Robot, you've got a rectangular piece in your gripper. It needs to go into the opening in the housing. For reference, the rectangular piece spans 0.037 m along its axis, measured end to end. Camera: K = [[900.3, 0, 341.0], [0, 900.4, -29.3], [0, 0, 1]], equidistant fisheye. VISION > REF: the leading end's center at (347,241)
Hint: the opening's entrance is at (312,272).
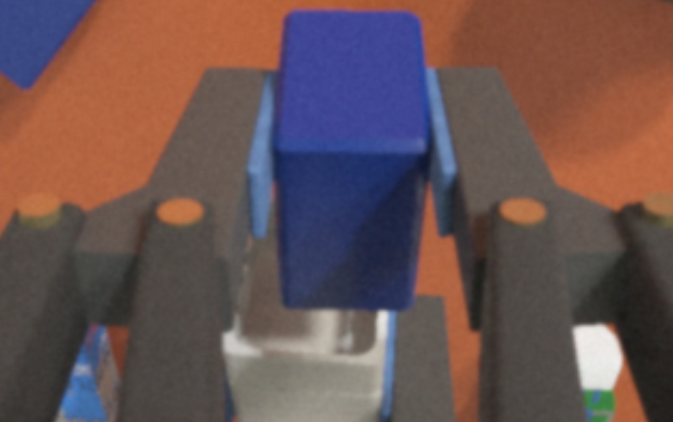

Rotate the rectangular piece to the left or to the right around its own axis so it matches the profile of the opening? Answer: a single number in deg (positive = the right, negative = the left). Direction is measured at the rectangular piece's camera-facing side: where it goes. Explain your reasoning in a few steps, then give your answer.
Across its leading end, its midline runs from (291,240) to (402,241)
Matched to the opening, that would run from (291,237) to (402,244)
So it's rolled about 4° to the right
Answer: -4
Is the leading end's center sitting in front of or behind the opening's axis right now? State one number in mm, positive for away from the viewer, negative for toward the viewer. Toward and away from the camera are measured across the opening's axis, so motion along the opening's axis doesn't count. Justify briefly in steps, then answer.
Leading end at (347,241), opening at (312,272)
Gap along the axis ≈ 9.7 mm
Pushed straight in, it lands at (346,276)
Its miss has a component of 3.7 px toward the viewer
Scale that way ≈ 4.61 px/mm
Offset = 3.7 / 4.61 = 0.8 mm
Answer: -0.8
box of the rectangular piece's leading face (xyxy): [287, 180, 406, 309]
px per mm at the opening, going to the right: 5.8
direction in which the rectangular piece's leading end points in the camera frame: [-0.02, 0.84, 0.55]
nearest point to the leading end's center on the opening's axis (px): (311,237)
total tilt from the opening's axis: 1°
